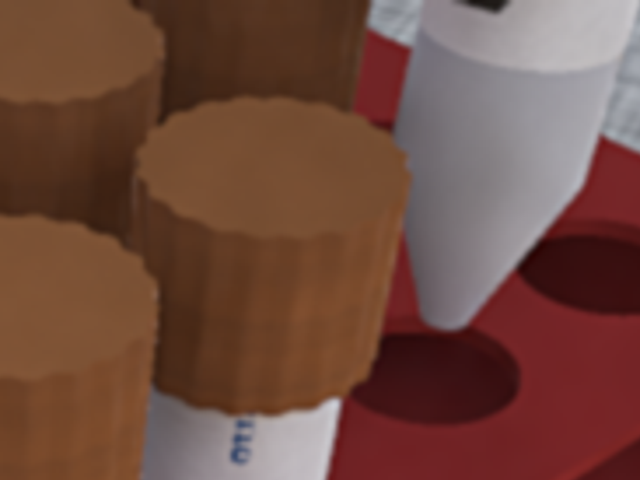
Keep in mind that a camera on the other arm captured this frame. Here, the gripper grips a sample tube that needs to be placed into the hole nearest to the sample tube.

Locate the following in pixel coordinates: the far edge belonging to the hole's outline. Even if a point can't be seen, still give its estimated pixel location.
(437, 317)

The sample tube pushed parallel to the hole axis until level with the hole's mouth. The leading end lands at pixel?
(435, 354)

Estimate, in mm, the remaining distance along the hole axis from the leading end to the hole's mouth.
3.7 mm

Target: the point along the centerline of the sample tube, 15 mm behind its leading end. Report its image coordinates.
(490, 145)

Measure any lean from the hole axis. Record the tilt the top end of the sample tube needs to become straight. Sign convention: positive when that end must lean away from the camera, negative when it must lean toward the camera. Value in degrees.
-4°

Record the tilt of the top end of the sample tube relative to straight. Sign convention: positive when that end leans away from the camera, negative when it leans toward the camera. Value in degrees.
4°

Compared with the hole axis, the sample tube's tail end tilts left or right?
Right

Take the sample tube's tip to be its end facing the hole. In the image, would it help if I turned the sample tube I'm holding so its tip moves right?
Yes

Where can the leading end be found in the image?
(444, 317)

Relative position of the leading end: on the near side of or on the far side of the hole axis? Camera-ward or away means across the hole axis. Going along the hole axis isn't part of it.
Far side

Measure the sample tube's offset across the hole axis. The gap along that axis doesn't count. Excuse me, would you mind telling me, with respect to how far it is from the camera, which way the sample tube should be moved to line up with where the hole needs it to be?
Nearer the camera

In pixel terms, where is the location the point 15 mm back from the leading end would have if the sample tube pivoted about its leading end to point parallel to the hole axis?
(483, 150)

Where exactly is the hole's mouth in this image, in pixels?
(425, 369)

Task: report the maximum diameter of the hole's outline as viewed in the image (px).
192

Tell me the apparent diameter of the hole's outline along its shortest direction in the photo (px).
108
